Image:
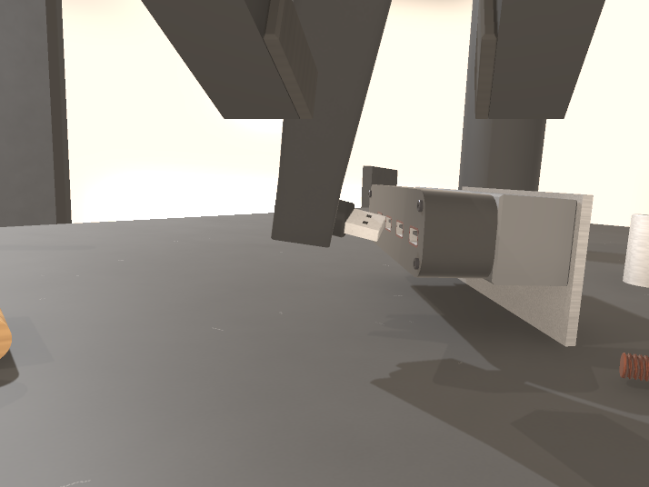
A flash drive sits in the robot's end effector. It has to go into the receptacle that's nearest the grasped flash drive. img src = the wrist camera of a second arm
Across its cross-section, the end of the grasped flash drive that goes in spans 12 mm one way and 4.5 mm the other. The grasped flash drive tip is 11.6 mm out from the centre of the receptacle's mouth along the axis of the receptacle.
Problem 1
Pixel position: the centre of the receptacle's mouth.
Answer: (413, 236)
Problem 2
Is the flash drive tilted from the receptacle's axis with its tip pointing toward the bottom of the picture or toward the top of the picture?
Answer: Down
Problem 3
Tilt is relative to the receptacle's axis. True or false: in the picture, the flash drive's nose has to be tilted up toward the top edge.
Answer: True
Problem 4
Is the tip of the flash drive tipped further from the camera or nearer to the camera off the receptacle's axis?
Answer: Nearer
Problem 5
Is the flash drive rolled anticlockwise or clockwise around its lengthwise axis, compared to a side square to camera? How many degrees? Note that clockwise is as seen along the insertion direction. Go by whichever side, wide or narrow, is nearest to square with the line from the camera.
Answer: Clockwise, 29 degrees
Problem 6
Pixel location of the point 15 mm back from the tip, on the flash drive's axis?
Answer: (340, 218)
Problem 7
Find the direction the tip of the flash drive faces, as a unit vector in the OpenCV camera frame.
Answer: [0.97, 0.25, 0.03]
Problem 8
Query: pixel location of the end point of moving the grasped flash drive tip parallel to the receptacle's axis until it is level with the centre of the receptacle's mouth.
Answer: (413, 230)
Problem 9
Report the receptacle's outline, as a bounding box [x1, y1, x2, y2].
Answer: [409, 227, 417, 245]
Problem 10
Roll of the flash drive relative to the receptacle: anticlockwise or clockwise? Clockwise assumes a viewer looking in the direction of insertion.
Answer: Clockwise
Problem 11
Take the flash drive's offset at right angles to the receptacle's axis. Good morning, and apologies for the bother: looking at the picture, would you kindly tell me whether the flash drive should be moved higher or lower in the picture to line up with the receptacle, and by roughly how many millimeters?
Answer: Lower, by 2 mm
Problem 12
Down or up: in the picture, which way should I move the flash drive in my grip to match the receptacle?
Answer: down
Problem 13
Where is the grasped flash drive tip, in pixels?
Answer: (381, 228)
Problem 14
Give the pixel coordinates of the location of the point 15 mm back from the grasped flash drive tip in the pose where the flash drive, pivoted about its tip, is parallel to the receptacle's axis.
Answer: (338, 226)
